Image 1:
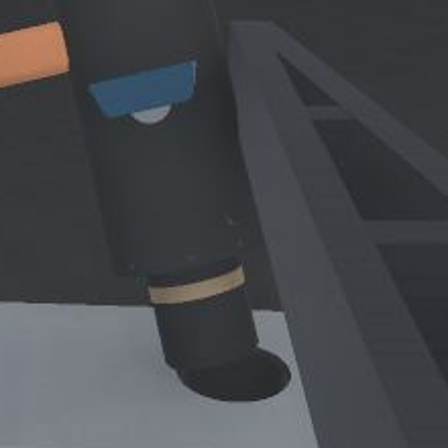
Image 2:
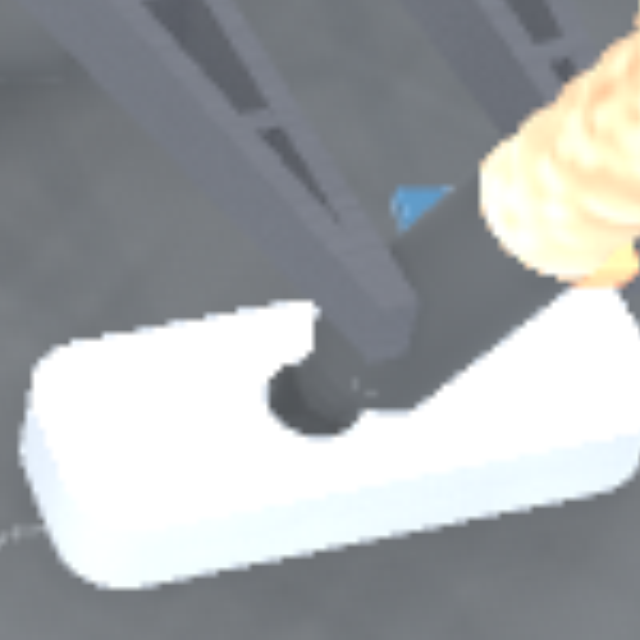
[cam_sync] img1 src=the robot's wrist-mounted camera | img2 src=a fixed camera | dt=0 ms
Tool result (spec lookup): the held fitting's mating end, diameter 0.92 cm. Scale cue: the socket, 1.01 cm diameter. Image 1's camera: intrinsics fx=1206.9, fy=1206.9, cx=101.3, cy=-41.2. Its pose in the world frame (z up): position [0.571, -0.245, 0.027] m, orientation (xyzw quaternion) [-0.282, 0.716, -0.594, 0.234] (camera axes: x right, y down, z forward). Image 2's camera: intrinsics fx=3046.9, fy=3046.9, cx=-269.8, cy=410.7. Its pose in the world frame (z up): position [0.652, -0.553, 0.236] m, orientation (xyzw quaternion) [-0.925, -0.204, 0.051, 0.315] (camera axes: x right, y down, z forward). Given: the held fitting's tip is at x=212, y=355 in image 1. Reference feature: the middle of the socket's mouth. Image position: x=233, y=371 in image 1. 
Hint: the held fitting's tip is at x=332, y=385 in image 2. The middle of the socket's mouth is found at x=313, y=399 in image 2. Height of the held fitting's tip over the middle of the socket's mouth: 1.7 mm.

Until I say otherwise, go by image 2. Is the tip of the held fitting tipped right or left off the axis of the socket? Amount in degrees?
20° left
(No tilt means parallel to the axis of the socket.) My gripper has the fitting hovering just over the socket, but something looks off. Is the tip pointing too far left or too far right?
Too far left.
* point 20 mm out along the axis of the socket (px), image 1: x=237, y=173
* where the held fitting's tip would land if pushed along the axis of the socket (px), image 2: x=329, y=394
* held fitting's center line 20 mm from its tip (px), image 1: x=165, y=149
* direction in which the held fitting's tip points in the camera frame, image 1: [0.22, 0.97, -0.10]
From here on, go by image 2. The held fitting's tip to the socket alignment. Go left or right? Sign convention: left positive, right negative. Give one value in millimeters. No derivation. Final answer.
1.5
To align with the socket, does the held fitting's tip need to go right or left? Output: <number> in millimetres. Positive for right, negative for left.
-1.5
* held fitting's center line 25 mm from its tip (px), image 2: x=450, y=287
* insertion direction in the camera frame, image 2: [-0.03, 0.60, 0.80]
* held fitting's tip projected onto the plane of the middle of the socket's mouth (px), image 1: x=212, y=371
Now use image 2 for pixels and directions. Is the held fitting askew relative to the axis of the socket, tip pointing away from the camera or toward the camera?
away
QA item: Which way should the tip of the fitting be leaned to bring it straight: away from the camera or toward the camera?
The tip should be leaned 5° toward the camera.
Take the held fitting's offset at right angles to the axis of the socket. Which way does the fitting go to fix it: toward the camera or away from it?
Toward the camera, 1.3 mm.
